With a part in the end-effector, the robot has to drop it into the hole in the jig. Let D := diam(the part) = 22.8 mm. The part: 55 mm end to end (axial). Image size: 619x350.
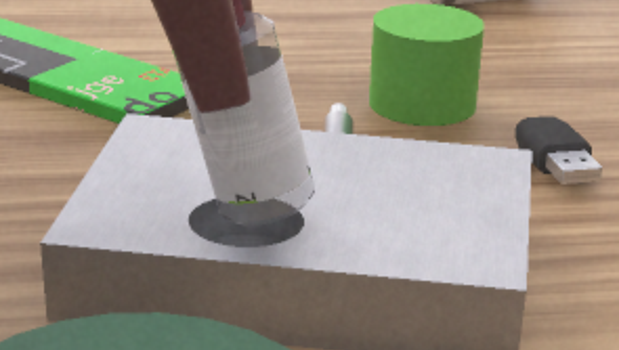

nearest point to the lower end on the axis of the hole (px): (246, 206)
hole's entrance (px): (246, 220)
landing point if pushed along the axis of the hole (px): (269, 220)
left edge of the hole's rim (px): (188, 219)
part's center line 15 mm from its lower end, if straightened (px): (270, 146)
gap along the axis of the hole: 3.5 mm
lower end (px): (269, 206)
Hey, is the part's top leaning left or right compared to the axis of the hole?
left
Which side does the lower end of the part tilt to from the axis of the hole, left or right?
right
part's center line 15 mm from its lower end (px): (253, 147)
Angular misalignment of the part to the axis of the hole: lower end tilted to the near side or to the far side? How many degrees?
near side, 3 deg
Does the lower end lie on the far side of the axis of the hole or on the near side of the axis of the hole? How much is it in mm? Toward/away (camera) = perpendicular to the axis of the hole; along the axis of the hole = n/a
far side, 0.2 mm
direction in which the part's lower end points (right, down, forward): [0.21, 0.83, 0.51]
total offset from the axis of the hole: 5.3 mm
